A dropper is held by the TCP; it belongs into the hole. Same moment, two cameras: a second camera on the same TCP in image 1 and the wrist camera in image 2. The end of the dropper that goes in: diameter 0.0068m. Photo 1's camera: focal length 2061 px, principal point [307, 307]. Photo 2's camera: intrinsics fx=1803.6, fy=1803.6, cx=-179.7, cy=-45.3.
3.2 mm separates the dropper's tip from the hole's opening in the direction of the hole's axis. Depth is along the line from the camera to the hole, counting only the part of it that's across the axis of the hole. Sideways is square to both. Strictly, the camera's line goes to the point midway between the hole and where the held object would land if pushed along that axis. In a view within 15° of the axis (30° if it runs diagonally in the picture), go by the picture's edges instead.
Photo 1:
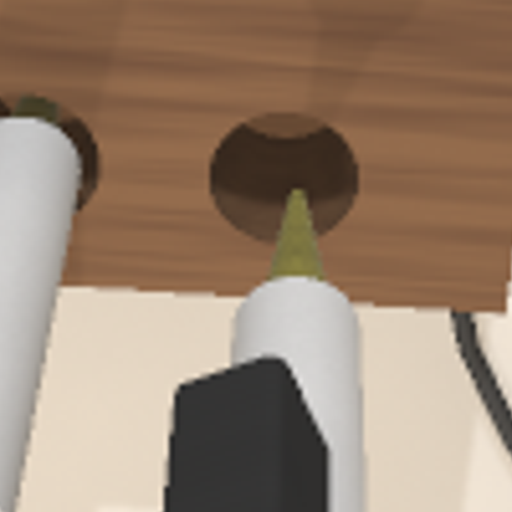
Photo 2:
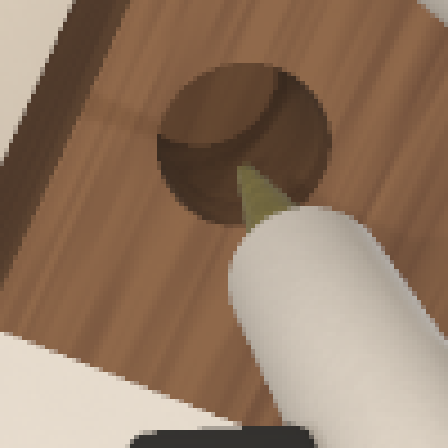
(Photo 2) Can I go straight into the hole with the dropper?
Yes. It's lined up and straight, so slide it straight in.
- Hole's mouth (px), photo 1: [284, 179]
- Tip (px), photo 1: [297, 195]
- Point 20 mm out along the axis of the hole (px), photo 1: [281, 290]
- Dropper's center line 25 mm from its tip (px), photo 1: [296, 343]
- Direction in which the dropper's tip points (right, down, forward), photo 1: [0.00, -0.54, 0.84]
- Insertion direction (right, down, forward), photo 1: [0.00, -0.54, 0.84]
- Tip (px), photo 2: [245, 172]
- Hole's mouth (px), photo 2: [243, 145]
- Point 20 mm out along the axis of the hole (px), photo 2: [294, 231]
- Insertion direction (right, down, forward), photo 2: [0.04, -0.21, 0.98]
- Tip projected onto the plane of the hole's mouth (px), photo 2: [238, 159]
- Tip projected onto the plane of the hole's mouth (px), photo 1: [297, 179]
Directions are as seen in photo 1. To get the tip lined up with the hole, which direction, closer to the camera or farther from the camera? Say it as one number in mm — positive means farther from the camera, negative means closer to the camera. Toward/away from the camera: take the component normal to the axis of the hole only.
0
